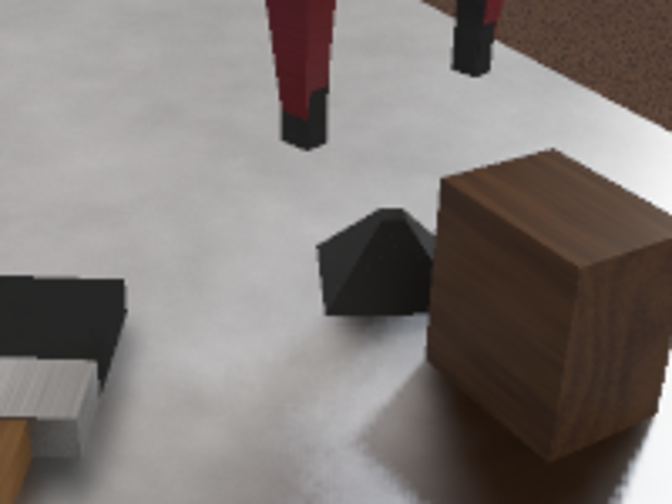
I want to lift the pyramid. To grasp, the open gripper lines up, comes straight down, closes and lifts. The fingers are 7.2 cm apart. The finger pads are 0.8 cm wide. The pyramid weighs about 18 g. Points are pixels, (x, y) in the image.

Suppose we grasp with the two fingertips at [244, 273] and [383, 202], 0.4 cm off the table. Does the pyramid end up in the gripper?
No.
